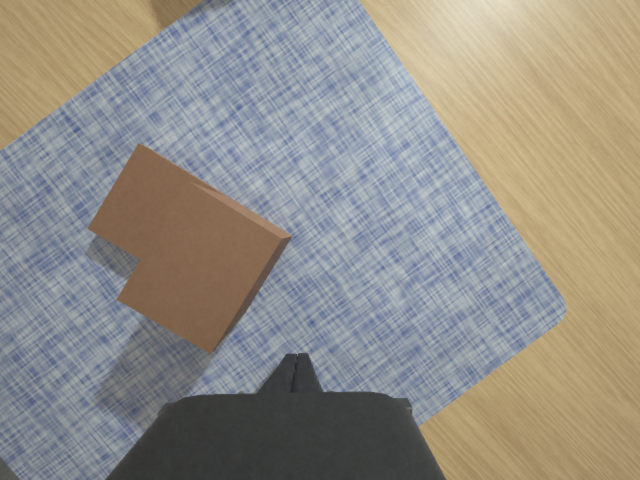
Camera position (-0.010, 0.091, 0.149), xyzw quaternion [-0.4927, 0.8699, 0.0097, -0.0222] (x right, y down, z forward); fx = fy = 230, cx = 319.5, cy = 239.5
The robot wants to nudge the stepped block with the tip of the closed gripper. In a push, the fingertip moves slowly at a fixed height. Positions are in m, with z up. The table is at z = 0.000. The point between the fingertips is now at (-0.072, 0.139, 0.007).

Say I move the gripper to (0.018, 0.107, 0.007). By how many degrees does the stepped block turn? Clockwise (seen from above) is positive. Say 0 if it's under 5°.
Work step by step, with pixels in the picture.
The push goes from (297, 355) to (265, 205).
In the picture, it goes mostly up.
The center of mass is at (208, 249). Projected to the push's height, it's at (219, 247).
The push's line passes right of the center of mass.
Pushing up, right of the center of mass, turns it counterclockwise.
Answer: -32

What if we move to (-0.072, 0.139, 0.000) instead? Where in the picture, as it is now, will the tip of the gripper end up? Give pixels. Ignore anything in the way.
(298, 350)
